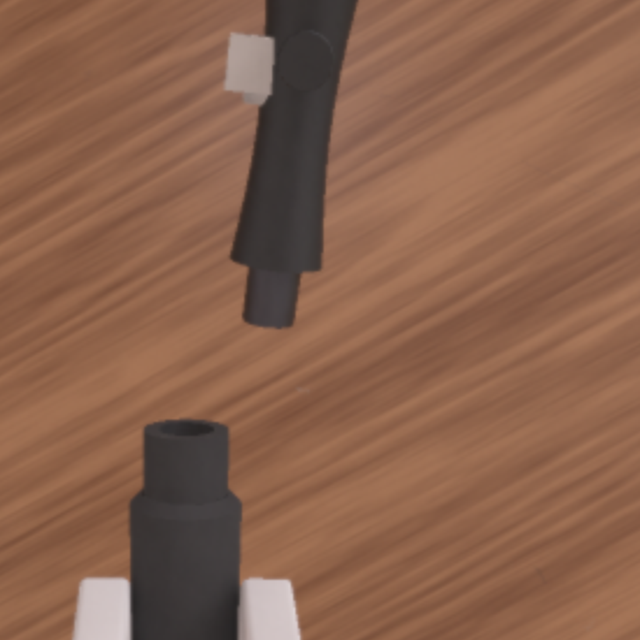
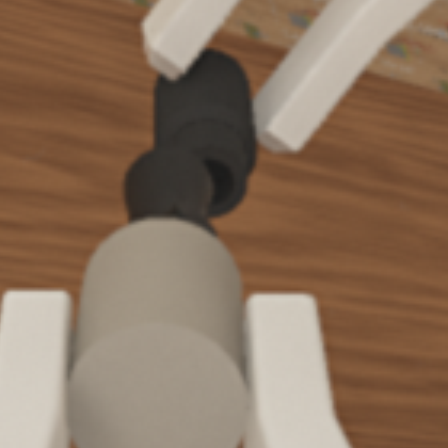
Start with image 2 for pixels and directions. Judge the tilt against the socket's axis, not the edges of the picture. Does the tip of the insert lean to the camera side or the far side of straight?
It leans to the far side, by 7°.
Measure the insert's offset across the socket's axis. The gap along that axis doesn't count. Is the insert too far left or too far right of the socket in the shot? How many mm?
Left, 4.2 mm
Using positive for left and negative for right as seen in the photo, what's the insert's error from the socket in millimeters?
+4.2 mm
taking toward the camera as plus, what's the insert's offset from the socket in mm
+7.3 mm
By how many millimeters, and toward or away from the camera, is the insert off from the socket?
7.3 mm toward the camera.
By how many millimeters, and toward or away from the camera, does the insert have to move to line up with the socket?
7.3 mm away from the camera.
